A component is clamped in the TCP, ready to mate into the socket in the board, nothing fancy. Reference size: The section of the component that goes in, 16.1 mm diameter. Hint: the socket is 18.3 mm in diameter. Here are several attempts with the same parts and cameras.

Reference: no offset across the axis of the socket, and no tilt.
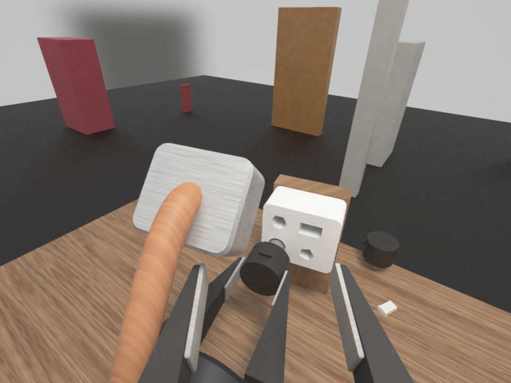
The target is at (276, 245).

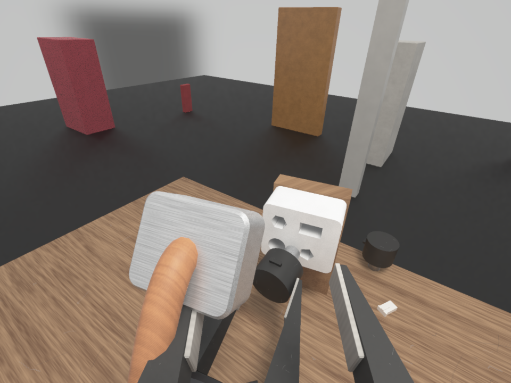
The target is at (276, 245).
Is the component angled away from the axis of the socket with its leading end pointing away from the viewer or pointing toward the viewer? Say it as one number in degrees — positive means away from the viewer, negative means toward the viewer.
-7.6
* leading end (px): (292, 251)

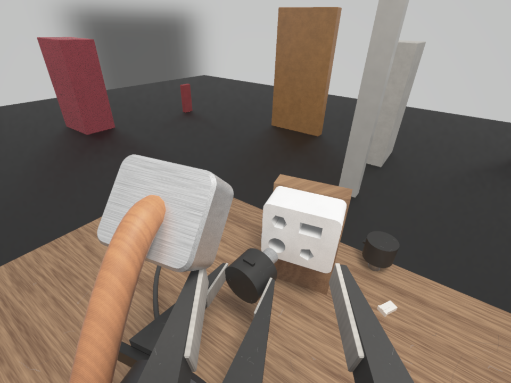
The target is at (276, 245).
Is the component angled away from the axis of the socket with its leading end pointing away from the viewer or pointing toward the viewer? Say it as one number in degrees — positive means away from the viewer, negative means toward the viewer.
-6.6
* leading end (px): (271, 254)
